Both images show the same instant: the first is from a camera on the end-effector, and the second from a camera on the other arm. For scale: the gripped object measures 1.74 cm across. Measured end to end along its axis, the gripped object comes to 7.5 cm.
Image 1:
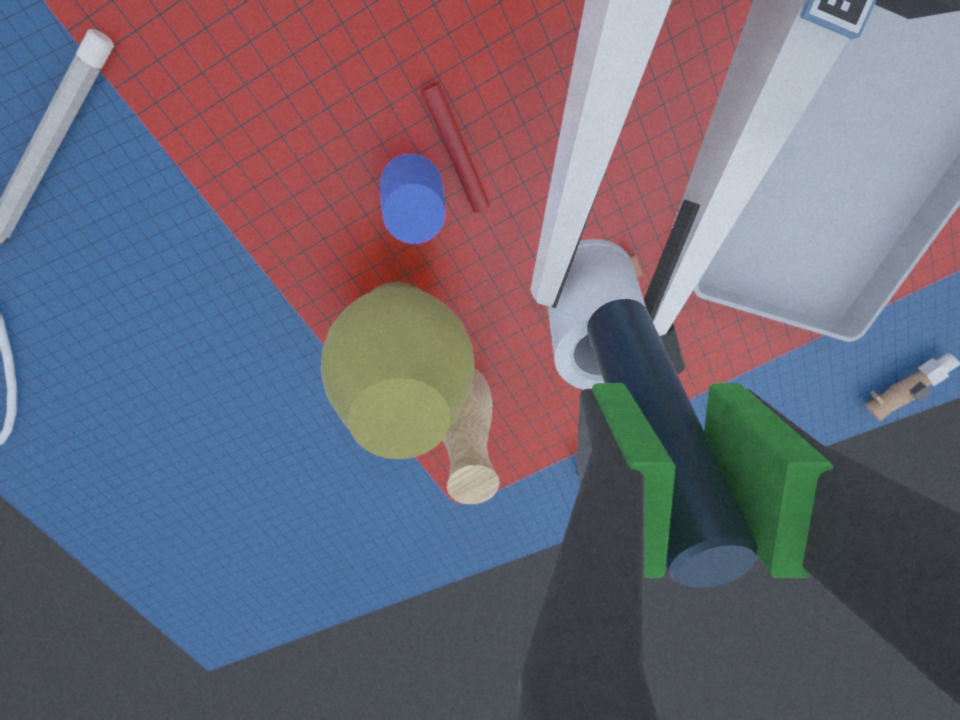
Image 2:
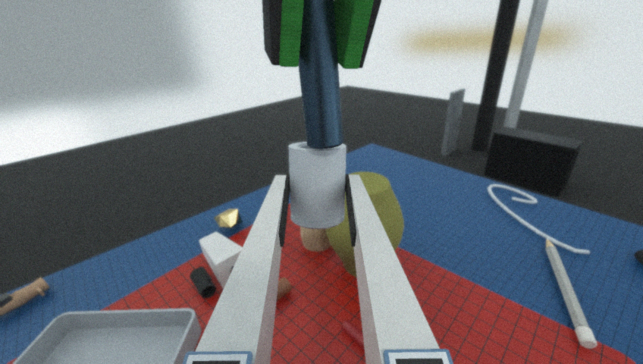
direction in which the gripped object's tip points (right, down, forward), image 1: [-0.10, -0.67, 0.73]
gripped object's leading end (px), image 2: (325, 145)
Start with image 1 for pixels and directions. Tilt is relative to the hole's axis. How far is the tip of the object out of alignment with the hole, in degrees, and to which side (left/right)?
5 degrees, left
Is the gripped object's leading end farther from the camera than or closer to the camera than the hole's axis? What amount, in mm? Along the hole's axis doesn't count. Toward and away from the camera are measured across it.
closer, 14.0 mm
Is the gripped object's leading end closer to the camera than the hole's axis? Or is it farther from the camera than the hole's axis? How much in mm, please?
closer, 14.0 mm
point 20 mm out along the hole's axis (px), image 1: (615, 404)
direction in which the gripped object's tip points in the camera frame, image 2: [0.09, 0.95, 0.31]
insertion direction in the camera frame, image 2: [0.00, 0.96, 0.28]
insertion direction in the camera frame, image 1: [0.00, -0.68, 0.74]
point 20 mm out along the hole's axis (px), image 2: (317, 106)
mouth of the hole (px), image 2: (317, 145)
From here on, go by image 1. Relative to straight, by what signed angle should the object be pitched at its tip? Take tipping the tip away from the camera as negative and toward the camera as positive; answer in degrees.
-2°
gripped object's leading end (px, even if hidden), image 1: (616, 321)
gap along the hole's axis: 2.5 mm
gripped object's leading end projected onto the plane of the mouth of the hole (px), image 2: (325, 150)
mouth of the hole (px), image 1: (605, 355)
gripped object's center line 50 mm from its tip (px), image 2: (314, 28)
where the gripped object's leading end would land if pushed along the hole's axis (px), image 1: (615, 315)
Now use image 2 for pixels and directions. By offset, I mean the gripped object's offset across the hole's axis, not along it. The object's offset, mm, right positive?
4.1 mm
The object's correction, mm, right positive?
-4.1 mm
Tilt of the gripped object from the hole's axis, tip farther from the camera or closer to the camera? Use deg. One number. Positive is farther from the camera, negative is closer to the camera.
2
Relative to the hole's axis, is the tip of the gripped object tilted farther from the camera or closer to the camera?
farther
